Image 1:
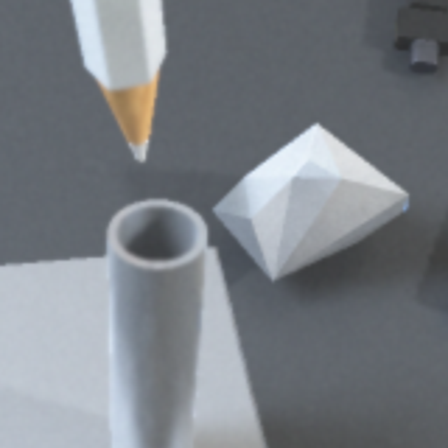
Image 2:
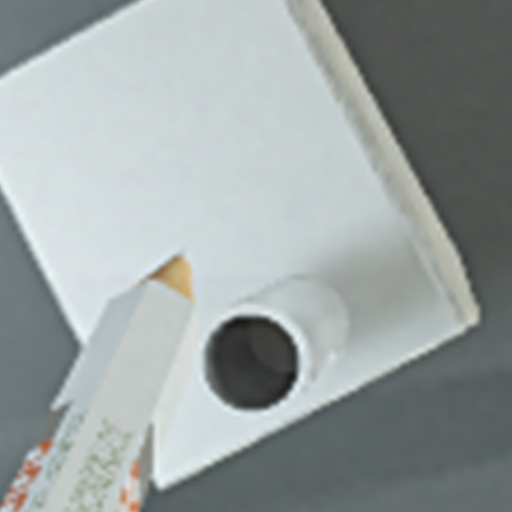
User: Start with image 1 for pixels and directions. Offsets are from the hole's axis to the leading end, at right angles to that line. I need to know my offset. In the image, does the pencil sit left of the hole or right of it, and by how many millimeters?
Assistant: Left of it, 2.6 mm
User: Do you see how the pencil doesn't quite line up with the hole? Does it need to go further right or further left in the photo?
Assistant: It needs to go further right.
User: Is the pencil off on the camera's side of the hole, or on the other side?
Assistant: the other side
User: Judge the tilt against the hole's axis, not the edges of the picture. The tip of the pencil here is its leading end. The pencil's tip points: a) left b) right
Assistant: b
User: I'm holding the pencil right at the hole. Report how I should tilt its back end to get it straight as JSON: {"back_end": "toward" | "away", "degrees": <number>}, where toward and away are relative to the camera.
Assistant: {"back_end": "away", "degrees": 16}
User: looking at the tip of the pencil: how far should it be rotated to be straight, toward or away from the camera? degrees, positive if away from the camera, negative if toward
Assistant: -16°
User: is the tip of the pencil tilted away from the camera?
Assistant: yes
